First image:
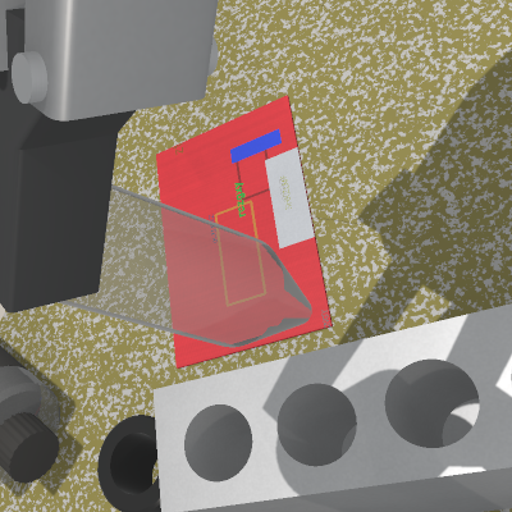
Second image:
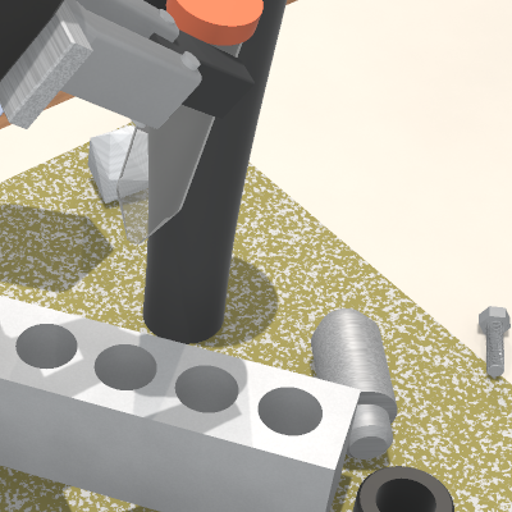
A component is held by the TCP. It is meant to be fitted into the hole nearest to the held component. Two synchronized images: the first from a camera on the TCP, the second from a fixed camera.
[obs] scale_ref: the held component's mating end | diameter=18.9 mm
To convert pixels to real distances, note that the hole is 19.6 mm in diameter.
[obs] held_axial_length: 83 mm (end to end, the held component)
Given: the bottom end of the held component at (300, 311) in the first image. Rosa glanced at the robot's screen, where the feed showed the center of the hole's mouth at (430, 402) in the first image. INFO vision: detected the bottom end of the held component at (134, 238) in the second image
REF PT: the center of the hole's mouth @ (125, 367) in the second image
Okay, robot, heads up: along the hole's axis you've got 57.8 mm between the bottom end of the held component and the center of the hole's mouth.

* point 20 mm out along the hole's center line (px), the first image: (394, 379)
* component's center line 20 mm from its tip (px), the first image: (224, 287)
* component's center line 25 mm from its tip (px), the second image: (157, 172)
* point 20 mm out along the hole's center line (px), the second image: (128, 322)
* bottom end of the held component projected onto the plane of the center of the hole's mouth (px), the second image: (126, 375)
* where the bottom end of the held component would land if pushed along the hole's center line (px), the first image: (420, 390)
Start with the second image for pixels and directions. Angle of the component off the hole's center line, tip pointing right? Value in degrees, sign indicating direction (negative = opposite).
-12
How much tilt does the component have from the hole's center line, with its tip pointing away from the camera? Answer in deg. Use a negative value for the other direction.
0
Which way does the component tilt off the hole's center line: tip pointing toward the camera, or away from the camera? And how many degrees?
0°
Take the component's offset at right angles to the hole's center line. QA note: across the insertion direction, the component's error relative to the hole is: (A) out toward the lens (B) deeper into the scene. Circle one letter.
A
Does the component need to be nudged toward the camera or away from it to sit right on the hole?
Away from it
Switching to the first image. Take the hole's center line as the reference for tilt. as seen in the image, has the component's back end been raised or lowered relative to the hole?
it's been lowered.
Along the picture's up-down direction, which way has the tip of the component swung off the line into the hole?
Upward
